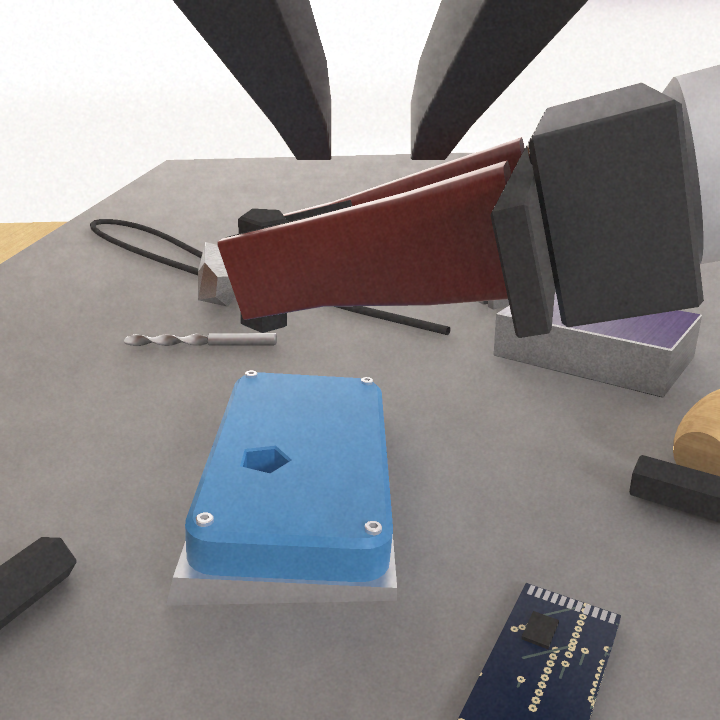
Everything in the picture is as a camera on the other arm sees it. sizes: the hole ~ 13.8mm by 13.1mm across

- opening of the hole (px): [264, 458]
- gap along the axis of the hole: 0.0388 m

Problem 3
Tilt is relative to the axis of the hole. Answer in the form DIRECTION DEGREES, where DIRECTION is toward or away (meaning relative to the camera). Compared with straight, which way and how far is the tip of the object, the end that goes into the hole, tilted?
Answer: away 7
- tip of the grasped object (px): [264, 323]
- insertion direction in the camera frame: [-0.07, 0.91, 0.40]
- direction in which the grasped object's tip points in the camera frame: [-0.07, 0.86, 0.51]

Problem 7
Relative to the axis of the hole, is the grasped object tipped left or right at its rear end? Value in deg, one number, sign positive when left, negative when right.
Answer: 1
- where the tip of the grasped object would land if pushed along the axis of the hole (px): [263, 440]

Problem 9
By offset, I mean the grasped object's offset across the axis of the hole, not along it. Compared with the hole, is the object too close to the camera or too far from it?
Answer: Too far

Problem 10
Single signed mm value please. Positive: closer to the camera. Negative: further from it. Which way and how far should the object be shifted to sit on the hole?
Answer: 10.1

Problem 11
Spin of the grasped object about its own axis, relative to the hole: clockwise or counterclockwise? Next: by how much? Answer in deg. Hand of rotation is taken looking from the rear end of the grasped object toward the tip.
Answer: 16 degrees clockwise

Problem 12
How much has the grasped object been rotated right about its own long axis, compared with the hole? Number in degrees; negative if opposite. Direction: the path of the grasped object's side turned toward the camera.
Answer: -16
